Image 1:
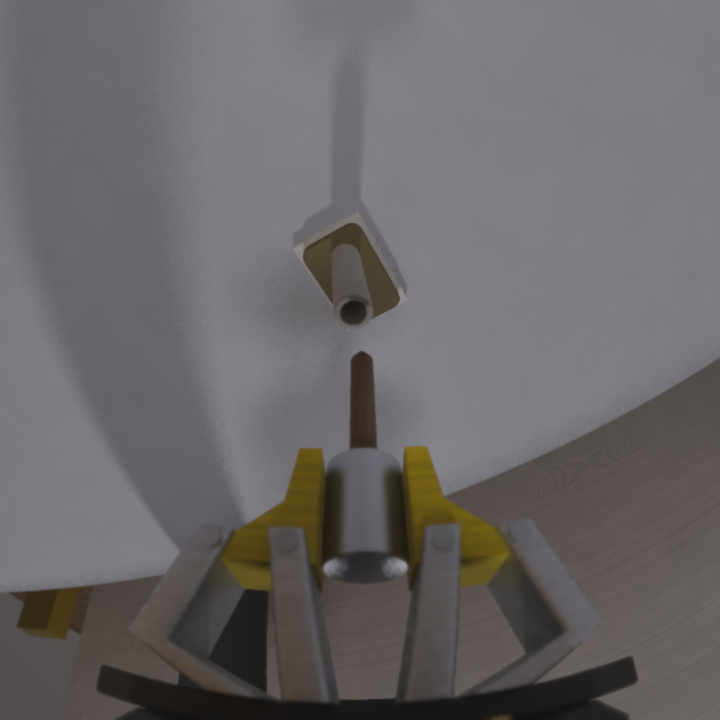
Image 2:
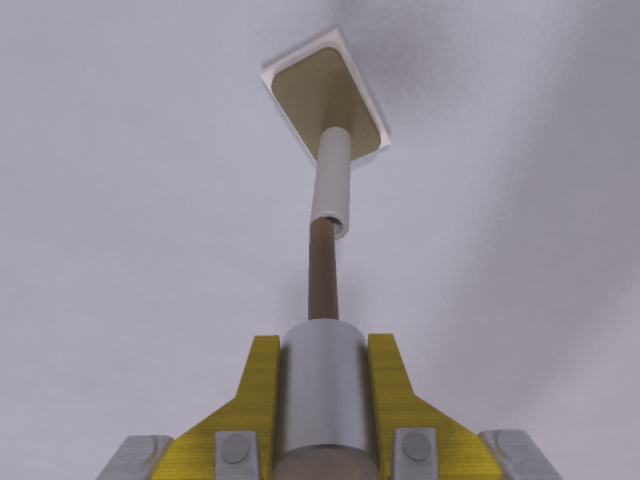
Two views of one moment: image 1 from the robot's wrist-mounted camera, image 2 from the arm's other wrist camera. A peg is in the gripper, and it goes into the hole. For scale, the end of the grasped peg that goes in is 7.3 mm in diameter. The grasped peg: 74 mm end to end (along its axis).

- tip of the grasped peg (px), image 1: (361, 353)
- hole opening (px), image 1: (353, 313)
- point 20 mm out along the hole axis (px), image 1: (358, 344)
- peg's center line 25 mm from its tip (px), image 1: (362, 407)
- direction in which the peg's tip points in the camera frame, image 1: [-0.01, -0.62, 0.78]
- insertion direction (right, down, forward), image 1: [-0.08, -0.56, 0.83]
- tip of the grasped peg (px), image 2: (321, 219)
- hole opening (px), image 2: (329, 227)
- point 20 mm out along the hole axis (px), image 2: (325, 271)
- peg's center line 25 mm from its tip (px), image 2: (322, 275)
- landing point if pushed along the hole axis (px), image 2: (323, 202)
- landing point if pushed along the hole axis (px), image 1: (359, 340)
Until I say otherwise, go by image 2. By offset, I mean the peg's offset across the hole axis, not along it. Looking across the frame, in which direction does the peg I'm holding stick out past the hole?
To the left.
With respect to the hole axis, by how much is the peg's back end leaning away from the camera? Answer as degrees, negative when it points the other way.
-4.9
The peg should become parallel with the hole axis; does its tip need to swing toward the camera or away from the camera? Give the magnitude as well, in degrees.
4.9° toward
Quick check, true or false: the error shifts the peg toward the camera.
True
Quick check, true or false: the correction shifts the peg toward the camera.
False
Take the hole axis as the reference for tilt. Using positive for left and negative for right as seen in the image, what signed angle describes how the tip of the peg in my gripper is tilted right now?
3.9°
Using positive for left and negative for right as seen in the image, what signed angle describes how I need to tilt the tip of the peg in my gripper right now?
-3.9°
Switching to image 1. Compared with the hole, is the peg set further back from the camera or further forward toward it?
Further back
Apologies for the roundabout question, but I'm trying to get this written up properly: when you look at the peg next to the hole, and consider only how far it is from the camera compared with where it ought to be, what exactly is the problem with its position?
It's too far from the camera
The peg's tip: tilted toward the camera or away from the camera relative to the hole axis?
toward
